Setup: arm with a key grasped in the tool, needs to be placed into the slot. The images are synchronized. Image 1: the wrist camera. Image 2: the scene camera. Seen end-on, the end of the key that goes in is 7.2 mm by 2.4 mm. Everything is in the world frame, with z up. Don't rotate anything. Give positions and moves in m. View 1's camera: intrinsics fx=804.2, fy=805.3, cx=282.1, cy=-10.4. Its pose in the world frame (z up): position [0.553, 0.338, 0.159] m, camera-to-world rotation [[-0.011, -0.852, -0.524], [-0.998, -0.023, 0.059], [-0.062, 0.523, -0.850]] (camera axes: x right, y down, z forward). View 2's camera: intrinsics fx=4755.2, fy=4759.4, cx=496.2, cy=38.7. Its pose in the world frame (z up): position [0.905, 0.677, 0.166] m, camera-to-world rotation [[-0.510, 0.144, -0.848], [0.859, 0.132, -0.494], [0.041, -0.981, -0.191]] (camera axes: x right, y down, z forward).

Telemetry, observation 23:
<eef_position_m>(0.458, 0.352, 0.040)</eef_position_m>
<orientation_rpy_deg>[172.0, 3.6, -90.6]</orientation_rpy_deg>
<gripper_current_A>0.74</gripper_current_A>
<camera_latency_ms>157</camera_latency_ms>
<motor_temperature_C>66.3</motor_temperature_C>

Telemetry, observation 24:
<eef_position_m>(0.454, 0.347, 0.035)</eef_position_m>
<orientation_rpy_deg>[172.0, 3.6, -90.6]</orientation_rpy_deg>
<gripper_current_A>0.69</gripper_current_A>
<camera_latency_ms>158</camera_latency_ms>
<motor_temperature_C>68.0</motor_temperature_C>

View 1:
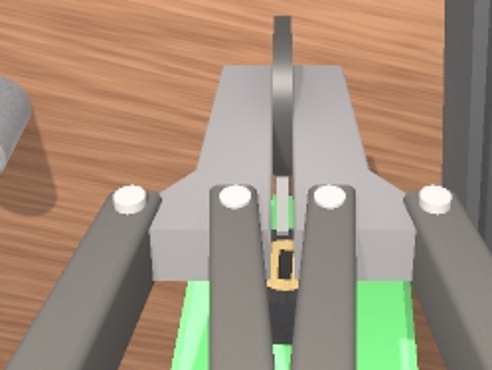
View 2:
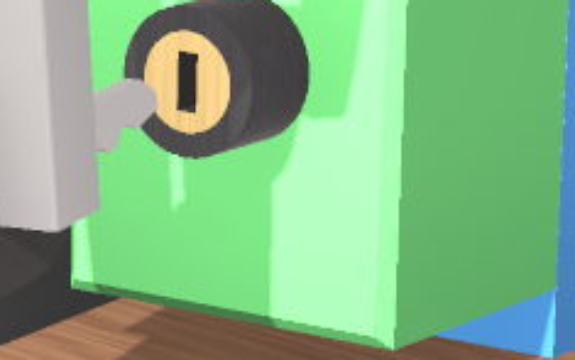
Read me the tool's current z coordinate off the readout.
0.035
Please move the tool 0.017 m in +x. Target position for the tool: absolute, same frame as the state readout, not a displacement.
(0.471, 0.347, 0.035)
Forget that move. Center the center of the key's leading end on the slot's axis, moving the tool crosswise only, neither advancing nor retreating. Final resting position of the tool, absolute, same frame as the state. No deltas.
(0.454, 0.346, 0.036)
